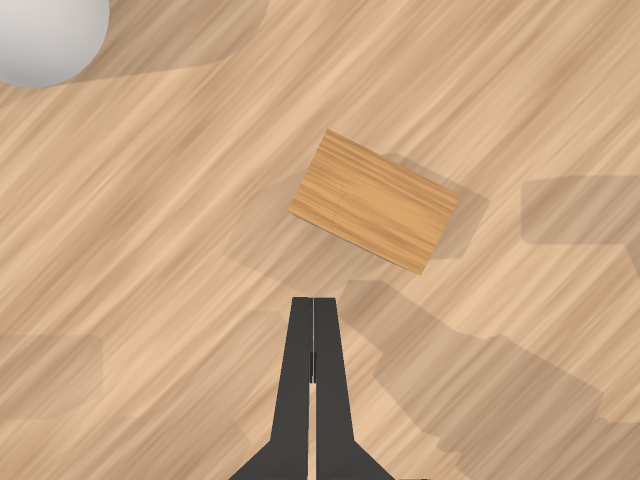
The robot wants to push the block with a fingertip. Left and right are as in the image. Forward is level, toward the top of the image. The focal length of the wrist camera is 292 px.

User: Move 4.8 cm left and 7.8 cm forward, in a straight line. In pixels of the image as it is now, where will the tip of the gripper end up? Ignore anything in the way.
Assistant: [181, 101]

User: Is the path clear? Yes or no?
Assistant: Yes

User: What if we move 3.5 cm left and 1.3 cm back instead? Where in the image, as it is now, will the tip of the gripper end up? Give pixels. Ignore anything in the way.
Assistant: [219, 347]

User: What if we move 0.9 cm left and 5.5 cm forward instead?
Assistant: [288, 165]

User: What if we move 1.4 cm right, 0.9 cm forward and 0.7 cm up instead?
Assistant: [352, 295]

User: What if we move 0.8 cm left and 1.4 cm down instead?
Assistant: [294, 305]

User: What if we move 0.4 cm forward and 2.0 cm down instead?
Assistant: [313, 292]

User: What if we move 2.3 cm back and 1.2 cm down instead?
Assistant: [313, 359]
